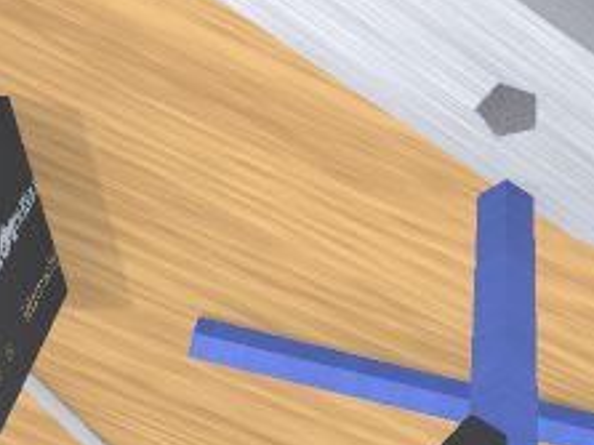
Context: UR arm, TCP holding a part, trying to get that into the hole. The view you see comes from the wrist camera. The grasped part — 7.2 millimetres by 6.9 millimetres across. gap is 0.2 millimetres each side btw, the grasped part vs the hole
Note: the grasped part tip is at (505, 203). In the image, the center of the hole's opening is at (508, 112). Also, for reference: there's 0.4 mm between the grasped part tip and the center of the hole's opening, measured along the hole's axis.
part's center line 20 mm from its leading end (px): (504, 296)
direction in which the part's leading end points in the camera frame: [0.01, -0.55, 0.84]
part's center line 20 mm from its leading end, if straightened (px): (495, 298)
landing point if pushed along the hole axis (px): (505, 202)
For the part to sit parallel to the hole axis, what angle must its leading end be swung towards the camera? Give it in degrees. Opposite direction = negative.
1
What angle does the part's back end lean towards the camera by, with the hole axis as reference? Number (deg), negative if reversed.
1
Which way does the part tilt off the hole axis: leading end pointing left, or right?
left
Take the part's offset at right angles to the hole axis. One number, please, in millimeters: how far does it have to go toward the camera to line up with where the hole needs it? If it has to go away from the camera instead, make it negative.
+13.4 mm
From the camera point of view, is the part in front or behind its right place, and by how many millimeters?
Behind, 13.4 mm
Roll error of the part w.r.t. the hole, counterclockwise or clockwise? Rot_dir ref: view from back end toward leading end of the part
clockwise
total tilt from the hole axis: 3°
